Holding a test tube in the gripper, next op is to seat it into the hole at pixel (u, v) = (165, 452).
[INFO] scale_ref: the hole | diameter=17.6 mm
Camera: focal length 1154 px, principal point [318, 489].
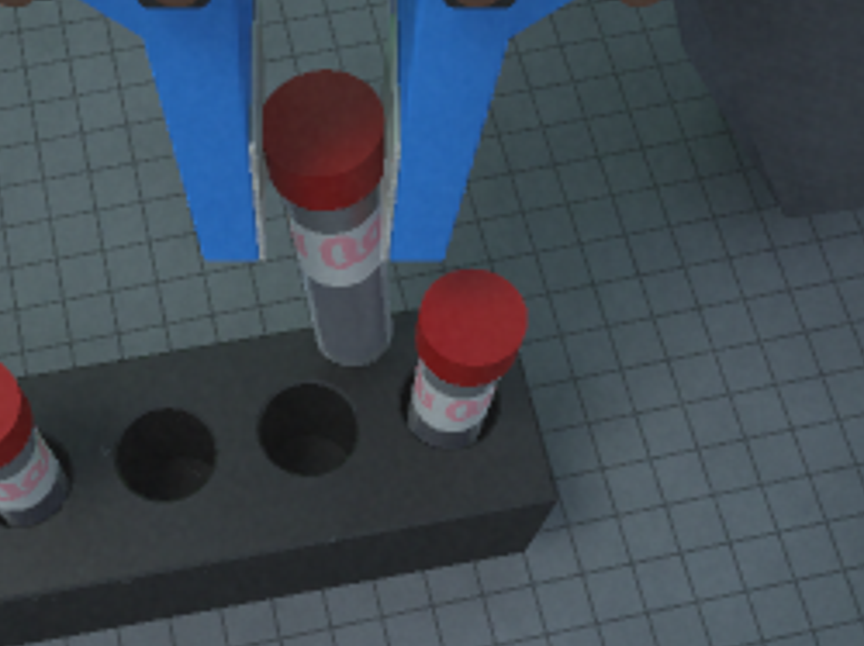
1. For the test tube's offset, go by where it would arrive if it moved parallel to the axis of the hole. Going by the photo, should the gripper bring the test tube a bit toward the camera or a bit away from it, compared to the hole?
A bit toward the camera, 16.4 mm.
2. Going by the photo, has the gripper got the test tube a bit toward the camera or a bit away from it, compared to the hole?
A bit away from the camera, 16.4 mm.
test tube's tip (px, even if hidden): [354, 334]
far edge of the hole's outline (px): [161, 407]
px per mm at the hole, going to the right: 5.6
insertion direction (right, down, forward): [0.00, 0.31, 0.95]
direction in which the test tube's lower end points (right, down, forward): [0.10, 0.32, 0.94]
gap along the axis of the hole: 5.0 mm
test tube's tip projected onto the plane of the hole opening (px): [353, 345]
